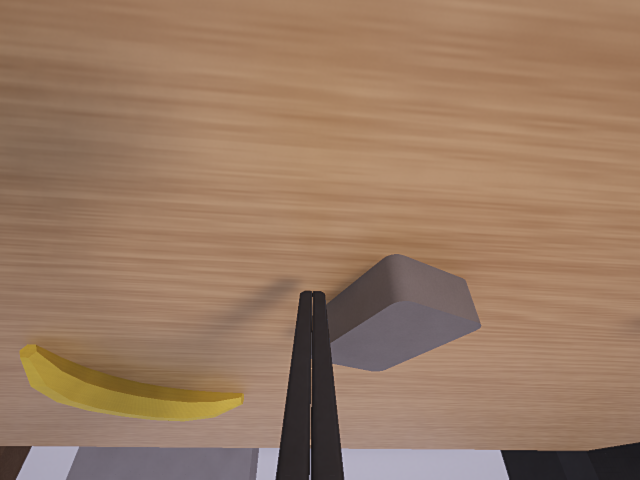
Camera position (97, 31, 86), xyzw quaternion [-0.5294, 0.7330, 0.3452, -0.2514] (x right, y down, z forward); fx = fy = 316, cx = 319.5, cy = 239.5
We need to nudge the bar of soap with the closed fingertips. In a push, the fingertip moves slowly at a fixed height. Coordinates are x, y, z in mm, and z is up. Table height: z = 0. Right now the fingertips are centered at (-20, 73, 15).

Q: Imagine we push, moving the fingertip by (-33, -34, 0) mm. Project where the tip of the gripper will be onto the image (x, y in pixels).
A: (400, 314)

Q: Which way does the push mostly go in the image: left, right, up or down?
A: right

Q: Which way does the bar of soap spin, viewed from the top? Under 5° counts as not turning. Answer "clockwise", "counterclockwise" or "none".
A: clockwise
